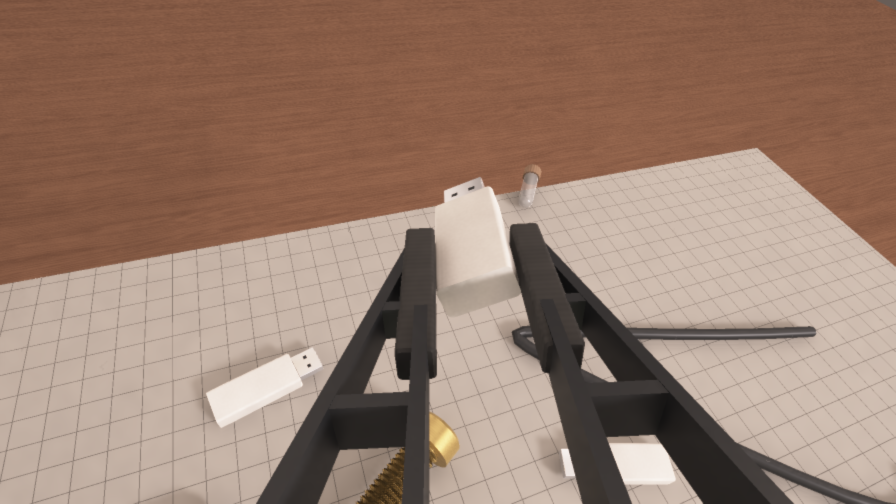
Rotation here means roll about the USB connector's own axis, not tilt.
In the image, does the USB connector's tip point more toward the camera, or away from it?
away
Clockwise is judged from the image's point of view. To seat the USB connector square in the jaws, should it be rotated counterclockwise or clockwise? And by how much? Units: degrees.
20.2° clockwise
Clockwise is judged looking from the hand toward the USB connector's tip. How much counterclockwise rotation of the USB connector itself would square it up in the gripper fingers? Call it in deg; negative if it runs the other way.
-20.2
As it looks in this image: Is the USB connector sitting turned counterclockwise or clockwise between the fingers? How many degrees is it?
20.2° counterclockwise
